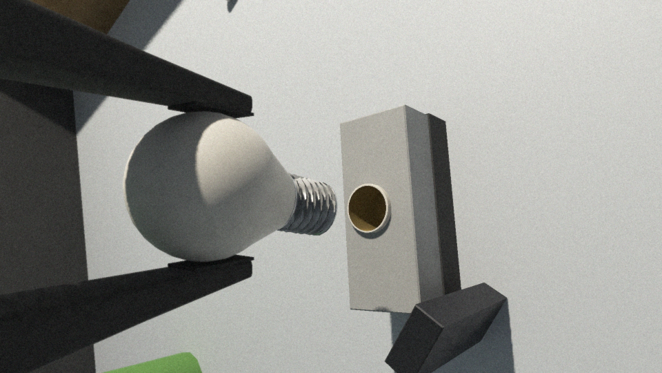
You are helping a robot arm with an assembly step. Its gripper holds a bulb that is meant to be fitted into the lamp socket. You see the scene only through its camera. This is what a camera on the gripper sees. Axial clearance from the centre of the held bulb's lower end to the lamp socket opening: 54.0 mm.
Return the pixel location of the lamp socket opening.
(366, 208)
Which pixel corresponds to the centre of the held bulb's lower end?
(319, 209)
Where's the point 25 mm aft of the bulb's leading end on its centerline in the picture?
(277, 200)
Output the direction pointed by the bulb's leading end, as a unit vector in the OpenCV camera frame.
[0.71, 0.18, 0.68]
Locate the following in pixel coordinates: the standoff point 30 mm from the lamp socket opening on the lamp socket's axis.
(335, 206)
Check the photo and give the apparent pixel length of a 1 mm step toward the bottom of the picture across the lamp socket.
1.7
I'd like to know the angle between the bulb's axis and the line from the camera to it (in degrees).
47.8°
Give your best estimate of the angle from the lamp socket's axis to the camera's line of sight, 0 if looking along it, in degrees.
34.2°
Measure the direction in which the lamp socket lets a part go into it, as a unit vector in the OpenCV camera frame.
[0.63, 0.08, 0.77]
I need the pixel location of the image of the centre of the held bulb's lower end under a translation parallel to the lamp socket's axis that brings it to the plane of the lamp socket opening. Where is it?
(380, 212)
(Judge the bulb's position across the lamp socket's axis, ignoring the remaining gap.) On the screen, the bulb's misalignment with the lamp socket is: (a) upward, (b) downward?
(b) downward
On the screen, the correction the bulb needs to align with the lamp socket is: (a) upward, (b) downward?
(a) upward
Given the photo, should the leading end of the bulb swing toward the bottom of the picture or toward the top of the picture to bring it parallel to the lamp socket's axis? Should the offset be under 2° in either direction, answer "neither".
Up
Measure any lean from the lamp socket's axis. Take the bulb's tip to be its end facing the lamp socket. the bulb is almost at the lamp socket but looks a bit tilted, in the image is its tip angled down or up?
its tip is angled down.
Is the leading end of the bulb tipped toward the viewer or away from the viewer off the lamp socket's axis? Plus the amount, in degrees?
Toward, 6.8°
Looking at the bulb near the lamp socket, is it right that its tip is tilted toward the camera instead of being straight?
Yes
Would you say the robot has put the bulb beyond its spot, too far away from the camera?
No
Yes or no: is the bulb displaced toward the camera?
Yes
